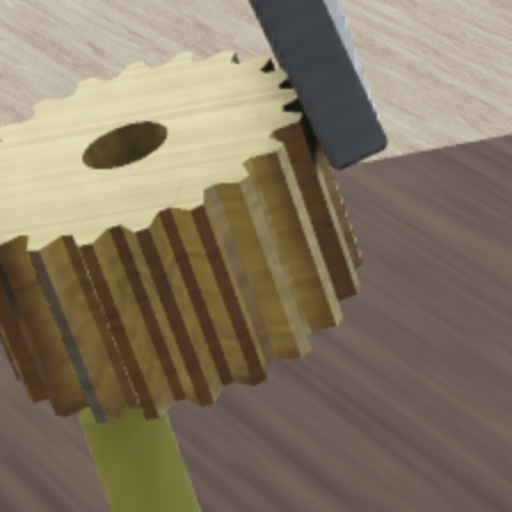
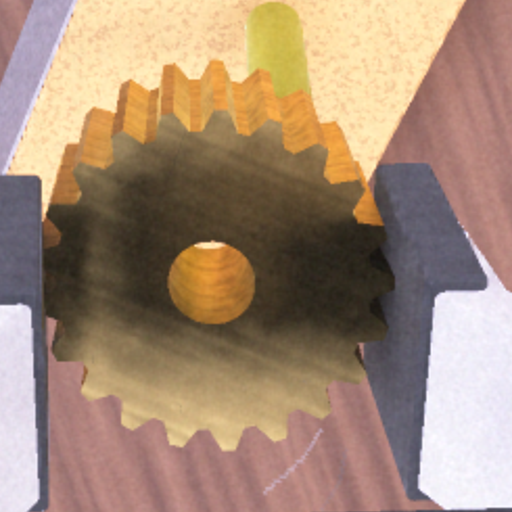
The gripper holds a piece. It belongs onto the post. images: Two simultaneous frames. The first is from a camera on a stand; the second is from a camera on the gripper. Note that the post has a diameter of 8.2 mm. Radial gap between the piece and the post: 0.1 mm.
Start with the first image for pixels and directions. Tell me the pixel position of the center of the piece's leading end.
[187, 313]
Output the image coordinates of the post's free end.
[118, 403]
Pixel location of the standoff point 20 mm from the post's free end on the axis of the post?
[50, 213]
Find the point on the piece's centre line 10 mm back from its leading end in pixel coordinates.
[155, 225]
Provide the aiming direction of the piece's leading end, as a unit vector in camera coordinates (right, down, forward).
[0.30, 0.84, 0.45]
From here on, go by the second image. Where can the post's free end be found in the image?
[288, 189]
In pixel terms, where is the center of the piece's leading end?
[208, 212]
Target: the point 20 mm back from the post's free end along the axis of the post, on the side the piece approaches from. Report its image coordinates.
[299, 295]
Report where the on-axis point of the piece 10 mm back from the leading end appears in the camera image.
[209, 247]
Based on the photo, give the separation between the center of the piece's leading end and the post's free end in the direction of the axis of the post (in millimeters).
7 mm
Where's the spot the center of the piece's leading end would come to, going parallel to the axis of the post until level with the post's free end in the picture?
[208, 181]
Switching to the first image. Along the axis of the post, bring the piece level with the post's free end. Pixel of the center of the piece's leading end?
[209, 375]
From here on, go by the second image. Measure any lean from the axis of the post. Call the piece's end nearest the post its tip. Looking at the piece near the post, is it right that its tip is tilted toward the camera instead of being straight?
No
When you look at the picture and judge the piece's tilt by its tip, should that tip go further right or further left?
The tip should go further right.
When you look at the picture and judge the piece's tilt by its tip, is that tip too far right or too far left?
The tip is too far left.
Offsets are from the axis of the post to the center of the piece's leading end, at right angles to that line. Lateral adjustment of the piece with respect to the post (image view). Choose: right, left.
Right
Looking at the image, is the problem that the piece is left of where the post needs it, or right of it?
It's left of it.
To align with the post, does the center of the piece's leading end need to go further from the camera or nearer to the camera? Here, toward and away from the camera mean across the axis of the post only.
Further
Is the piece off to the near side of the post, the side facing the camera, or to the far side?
near
